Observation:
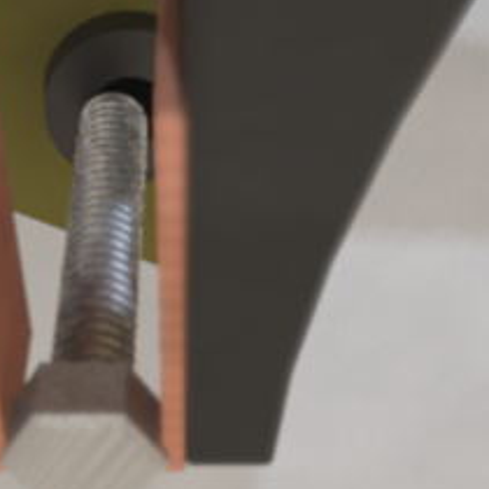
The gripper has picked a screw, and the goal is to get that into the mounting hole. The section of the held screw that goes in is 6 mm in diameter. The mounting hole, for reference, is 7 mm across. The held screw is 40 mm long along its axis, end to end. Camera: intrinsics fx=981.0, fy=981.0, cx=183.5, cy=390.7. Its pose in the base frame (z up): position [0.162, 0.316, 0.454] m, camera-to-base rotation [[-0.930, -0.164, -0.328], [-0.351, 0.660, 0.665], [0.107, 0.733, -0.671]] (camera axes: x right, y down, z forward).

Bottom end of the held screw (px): (114, 120)
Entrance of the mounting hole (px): (130, 111)
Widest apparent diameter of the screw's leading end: 65 px
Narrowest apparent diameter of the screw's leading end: 56 px
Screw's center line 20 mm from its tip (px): (101, 264)
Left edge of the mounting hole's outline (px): (92, 115)
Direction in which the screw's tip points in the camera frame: [0.00, -0.74, 0.68]
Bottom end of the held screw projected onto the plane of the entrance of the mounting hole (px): (113, 111)
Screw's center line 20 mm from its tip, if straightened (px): (129, 264)
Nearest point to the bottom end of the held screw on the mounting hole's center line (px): (131, 120)
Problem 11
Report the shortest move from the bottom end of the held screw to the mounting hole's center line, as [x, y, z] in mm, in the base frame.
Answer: [-1.5, -0.4, 0.0]
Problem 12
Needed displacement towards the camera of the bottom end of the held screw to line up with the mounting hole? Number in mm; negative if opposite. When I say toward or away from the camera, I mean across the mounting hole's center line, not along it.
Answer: -0.2
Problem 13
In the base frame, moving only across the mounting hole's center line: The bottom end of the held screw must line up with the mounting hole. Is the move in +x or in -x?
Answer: -x
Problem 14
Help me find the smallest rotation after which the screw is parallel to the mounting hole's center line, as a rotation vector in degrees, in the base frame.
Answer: [2, -6, 0]
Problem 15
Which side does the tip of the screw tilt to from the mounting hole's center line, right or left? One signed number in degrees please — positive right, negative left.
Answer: 6
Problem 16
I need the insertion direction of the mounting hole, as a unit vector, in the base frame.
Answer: [0.00, 0.00, -1.00]
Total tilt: 6 deg
